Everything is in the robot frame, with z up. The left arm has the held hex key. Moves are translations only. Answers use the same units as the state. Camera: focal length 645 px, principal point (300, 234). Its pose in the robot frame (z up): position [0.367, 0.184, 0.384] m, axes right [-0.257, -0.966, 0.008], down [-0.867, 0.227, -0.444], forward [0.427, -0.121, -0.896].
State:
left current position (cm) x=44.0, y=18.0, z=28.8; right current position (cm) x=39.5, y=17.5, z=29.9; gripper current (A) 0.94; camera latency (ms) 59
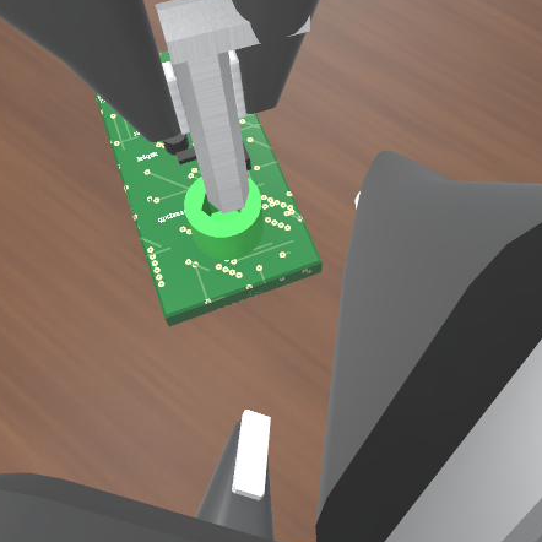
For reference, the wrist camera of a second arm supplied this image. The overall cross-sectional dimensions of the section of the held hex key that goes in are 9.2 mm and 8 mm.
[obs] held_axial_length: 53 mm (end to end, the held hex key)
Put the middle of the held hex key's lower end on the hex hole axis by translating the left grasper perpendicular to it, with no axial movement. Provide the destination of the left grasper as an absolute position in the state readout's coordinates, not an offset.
x=44.1, y=18.2, z=28.8
